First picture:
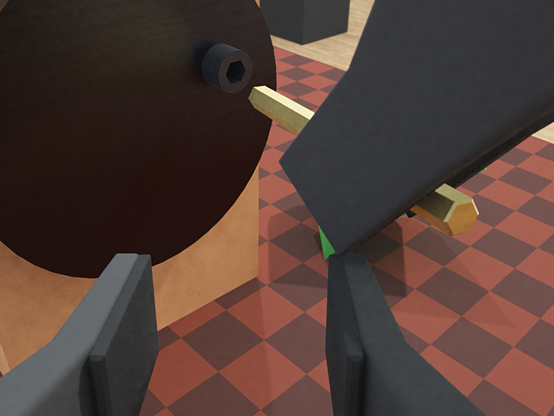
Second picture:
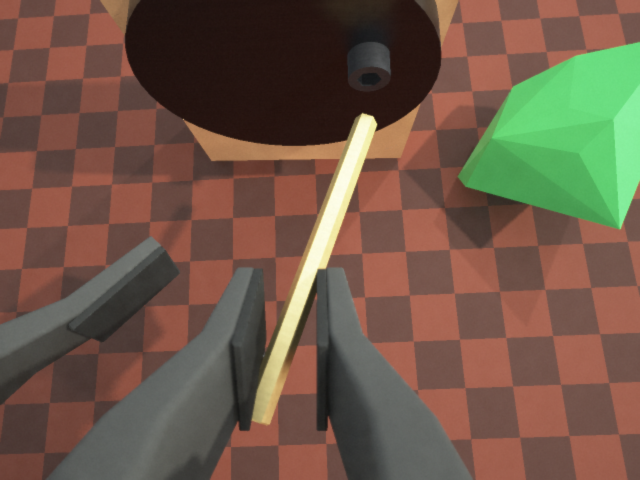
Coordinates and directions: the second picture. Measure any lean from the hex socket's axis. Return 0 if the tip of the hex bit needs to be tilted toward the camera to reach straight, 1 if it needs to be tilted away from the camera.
0
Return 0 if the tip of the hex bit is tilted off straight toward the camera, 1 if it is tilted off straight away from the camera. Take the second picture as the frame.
1
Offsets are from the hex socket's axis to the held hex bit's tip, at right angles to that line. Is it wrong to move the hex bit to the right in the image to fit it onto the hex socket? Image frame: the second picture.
No
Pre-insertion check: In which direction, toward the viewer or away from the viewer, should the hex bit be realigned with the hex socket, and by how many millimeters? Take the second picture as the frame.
Toward the viewer, 3 mm
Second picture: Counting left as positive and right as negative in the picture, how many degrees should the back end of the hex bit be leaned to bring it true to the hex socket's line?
-17.9°
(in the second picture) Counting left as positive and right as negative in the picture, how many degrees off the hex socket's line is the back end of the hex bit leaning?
17.9°
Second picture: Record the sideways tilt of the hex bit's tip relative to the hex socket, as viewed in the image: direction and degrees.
Right, 17.9°
